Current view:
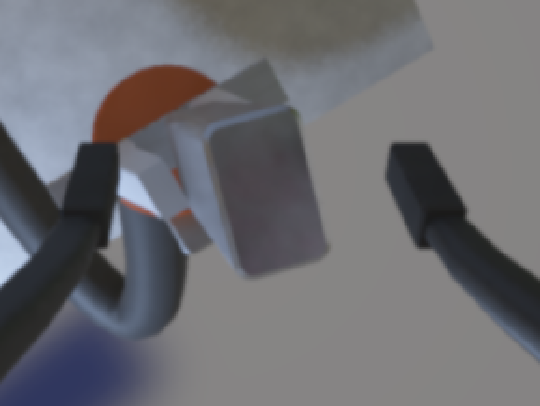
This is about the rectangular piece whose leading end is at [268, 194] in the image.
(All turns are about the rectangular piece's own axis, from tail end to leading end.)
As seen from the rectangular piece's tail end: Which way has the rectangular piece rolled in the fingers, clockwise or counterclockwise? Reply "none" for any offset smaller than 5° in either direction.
Counterclockwise
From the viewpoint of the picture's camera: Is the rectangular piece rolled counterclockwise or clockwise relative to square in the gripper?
Clockwise
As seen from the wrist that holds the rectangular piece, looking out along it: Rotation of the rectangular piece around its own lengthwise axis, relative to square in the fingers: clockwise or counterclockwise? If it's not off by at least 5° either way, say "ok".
Counterclockwise
